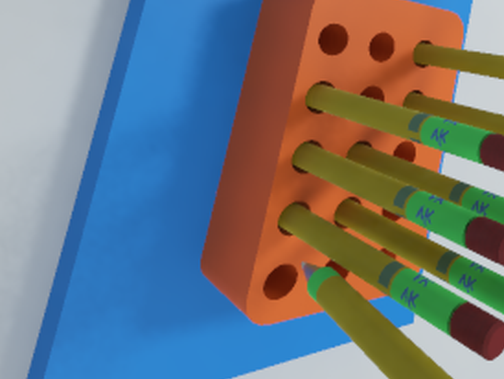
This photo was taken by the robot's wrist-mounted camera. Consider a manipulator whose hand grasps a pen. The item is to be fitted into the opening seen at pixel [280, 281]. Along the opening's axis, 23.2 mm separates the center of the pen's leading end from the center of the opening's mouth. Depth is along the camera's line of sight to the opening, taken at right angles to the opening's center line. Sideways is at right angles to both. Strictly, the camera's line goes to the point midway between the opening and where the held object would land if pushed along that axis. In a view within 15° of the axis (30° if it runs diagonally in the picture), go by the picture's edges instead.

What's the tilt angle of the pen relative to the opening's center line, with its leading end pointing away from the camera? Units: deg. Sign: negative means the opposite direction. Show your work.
If it were straight, the pen would be seen about 37° from end-on
It's seen about 33° from end-on
Its rear end leans 37 - 33 = 4° toward the camera, so its leading end points away from the camera
Answer: +4
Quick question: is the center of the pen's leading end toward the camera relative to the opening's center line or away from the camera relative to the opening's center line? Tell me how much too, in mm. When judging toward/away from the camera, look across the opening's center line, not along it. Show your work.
Leading end at [302, 262], opening at [280, 281]
Gap along the axis ≈ 23.2 mm
Pushed straight in, it lands at [271, 241]
Its miss has a component of 33.5 px toward the camera
Scale that way ≈ 2.23 px/mm
Offset = 33.5 / 2.23 = 15.0 mm
Answer: 15.0 mm toward
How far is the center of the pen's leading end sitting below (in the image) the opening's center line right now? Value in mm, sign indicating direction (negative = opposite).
-8.1
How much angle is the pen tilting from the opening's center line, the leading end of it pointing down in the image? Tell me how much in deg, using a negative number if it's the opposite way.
-4
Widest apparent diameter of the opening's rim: 42 px
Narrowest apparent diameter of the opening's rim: 27 px
